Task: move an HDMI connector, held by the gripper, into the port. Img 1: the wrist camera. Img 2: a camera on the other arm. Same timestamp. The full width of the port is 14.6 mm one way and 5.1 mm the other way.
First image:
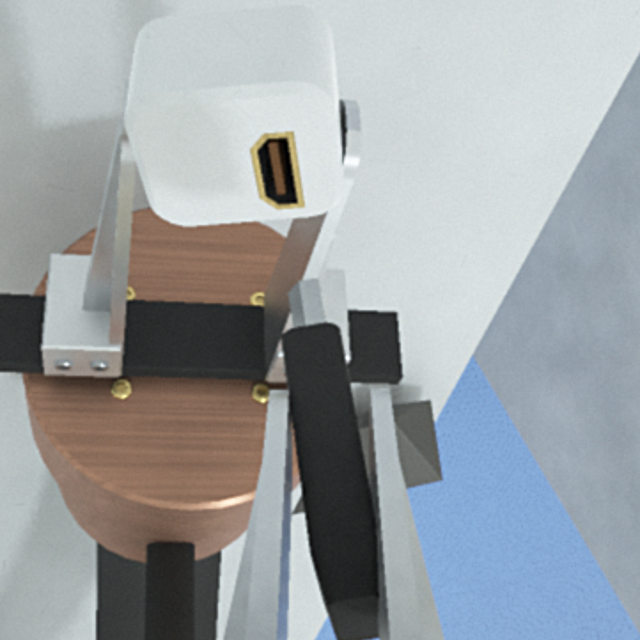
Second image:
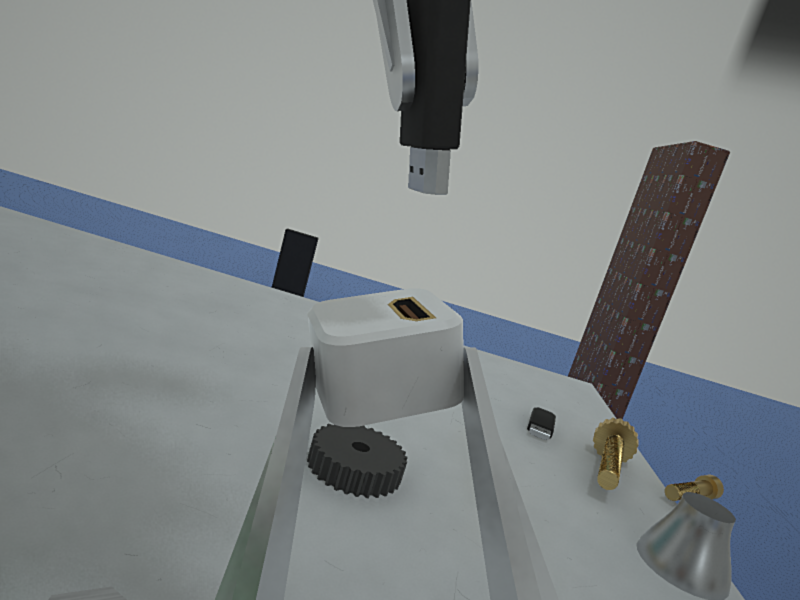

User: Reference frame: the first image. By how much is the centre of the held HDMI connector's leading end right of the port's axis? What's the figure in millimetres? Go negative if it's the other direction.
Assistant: 4.5
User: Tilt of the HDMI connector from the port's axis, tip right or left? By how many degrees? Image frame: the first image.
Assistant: 6° left
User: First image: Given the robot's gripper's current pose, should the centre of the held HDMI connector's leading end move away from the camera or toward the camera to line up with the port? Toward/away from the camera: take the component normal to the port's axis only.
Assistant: toward
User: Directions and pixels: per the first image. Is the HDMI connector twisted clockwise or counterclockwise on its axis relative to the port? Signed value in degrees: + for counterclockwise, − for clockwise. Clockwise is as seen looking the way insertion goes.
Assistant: 1
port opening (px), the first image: [277, 172]
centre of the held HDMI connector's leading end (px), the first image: [307, 310]
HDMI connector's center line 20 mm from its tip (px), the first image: [326, 427]
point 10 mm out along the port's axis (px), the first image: [276, 218]
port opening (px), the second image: [409, 309]
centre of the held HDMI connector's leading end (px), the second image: [425, 191]
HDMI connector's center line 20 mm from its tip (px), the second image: [431, 91]
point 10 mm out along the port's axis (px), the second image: [406, 266]
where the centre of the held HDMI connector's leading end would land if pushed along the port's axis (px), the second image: [430, 309]
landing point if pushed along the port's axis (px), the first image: [305, 180]
